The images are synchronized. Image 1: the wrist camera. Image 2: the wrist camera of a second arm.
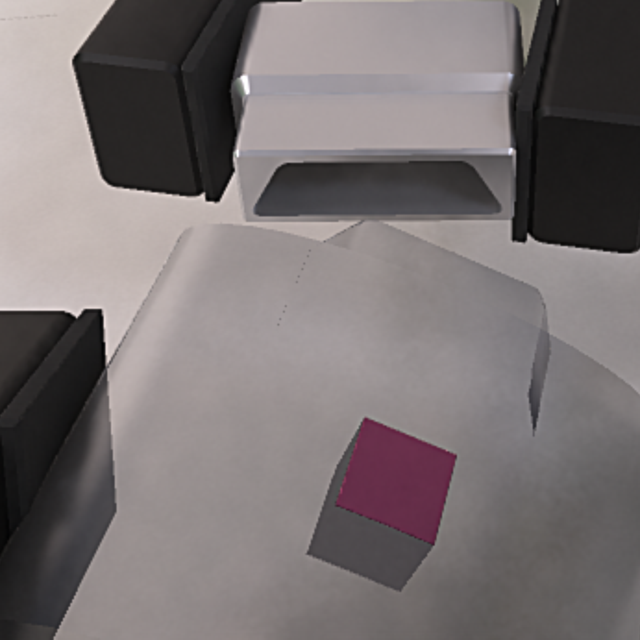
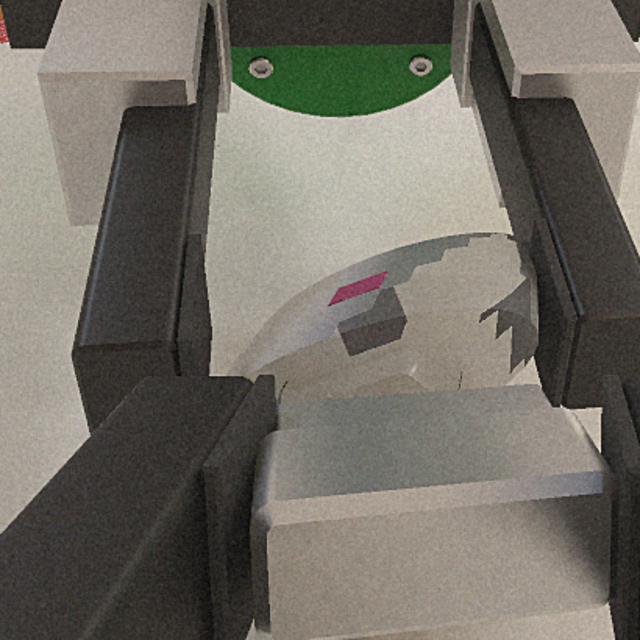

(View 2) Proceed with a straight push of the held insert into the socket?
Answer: No. Tilt the held insert's tail end 13° left, pivoting on its tip. Twist it 21° counterclockwise, as seen from its tail end. Move the held insert 7 mm right and 1 mm closer to the camera. Then slide it straight in.
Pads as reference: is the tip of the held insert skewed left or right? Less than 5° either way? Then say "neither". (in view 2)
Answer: left
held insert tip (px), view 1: (443,274)
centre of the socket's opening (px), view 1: (376,188)
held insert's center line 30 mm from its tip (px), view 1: (351,578)
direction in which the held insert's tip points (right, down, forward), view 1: [0.20, -0.60, 0.77]
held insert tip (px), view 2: (344,421)
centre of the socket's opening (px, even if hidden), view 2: (412,435)
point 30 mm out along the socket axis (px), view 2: (387,336)
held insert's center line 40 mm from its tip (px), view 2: (393,305)
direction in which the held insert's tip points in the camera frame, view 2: [-0.03, 0.19, -0.98]
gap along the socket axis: 9 mm
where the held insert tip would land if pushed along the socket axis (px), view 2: (348,459)
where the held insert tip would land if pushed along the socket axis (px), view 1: (443,204)
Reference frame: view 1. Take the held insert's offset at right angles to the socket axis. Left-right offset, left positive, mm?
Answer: -7 mm
